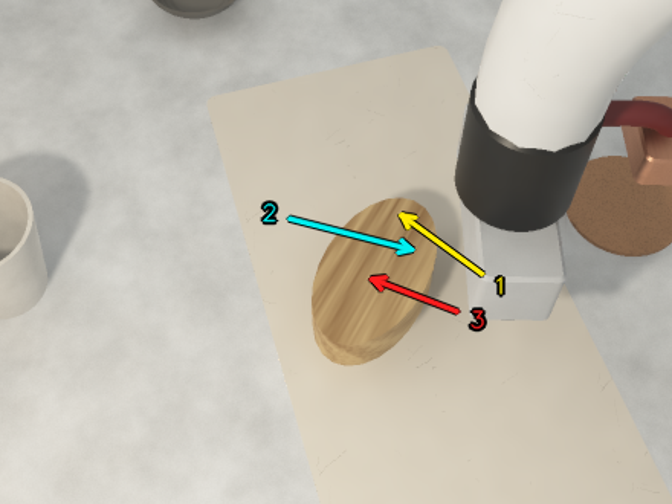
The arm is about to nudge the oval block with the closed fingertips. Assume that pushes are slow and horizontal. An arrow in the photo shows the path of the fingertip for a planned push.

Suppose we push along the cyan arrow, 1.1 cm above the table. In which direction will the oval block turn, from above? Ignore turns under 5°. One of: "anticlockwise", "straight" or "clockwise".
clockwise
